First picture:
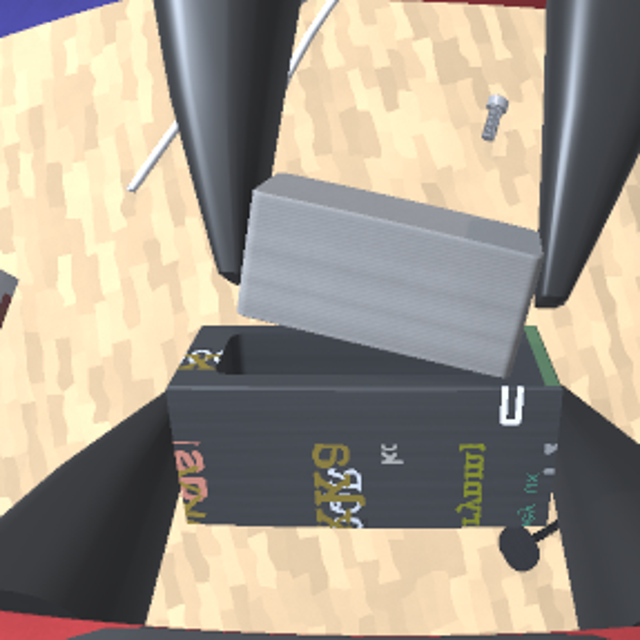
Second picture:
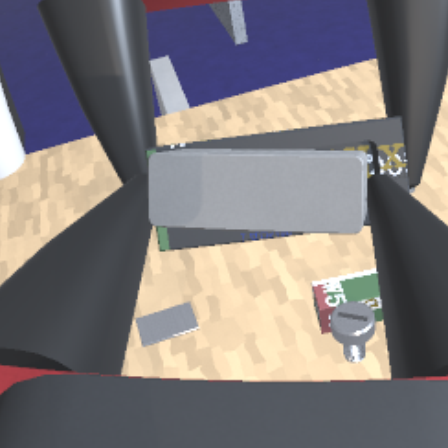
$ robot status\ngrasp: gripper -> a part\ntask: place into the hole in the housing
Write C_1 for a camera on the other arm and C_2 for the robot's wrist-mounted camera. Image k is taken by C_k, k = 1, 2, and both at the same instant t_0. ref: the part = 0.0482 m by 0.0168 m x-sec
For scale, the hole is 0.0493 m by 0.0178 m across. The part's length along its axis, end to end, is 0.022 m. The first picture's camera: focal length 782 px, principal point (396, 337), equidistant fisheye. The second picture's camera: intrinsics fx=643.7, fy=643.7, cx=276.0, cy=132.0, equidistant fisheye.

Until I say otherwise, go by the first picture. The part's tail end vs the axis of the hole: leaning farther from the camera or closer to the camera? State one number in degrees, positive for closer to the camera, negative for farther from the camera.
1.2
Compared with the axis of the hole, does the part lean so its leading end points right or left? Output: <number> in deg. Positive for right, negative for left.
-11.4
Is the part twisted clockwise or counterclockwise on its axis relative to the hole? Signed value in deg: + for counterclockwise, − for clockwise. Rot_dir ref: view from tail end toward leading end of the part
-7.4
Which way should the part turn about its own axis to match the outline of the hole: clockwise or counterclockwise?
Counterclockwise
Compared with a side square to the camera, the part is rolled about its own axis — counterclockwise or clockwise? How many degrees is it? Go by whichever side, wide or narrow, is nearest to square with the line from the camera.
3.9° clockwise
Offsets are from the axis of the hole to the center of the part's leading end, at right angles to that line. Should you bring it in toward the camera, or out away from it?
Out away from it
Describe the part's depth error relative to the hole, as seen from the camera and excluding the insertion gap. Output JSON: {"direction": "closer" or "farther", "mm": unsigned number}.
{"direction": "closer", "mm": 2}
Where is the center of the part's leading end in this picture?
(377, 329)
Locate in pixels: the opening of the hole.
(355, 352)
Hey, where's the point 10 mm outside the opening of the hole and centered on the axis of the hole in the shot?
(354, 301)
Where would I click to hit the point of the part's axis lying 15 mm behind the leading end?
(394, 249)
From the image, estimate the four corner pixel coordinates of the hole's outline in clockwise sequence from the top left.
(231, 333), (485, 333), (495, 374), (212, 374)
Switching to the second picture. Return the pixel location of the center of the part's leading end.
(270, 183)
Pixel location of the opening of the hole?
(287, 185)
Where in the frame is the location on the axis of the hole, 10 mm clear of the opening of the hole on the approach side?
(288, 189)
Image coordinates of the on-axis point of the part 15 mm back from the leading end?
(258, 189)
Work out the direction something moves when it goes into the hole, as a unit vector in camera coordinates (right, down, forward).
[-0.02, -0.01, 1.00]
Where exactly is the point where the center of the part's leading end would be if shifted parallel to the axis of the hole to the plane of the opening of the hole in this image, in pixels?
(270, 181)
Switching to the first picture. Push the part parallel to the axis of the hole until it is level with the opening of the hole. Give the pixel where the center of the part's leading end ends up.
(377, 356)
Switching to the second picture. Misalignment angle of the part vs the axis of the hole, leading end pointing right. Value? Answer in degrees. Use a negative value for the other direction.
11.4
